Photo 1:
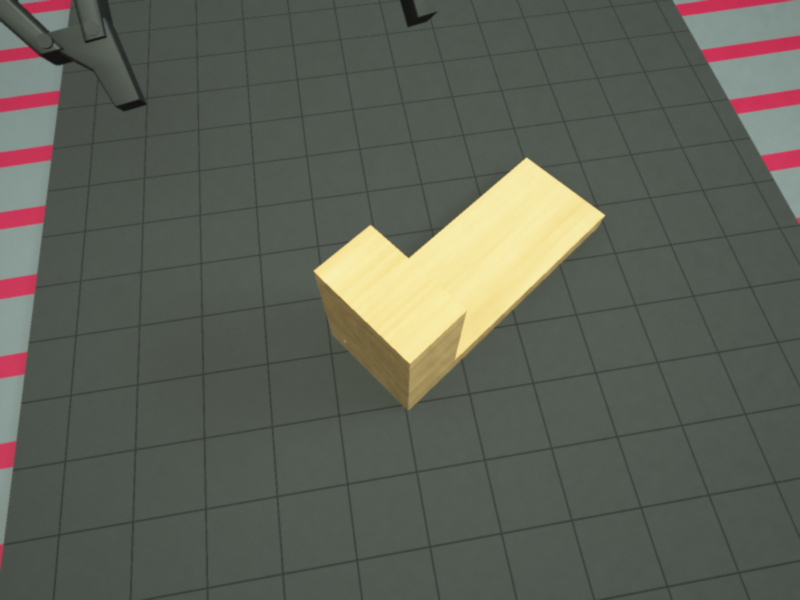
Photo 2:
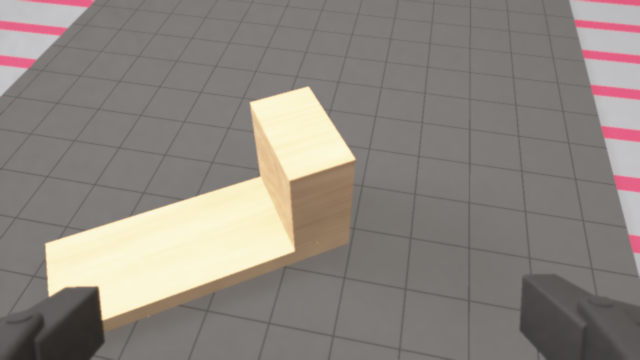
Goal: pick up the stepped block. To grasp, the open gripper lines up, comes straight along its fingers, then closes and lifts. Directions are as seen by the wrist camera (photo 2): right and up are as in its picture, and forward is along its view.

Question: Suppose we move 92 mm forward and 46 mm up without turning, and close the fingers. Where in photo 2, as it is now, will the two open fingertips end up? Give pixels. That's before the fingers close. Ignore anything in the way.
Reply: [198, 150] and [435, 145]

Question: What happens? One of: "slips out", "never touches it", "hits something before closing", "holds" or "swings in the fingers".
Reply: holds

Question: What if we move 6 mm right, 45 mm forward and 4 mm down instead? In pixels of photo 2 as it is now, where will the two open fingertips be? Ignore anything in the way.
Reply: [180, 289] and [484, 281]
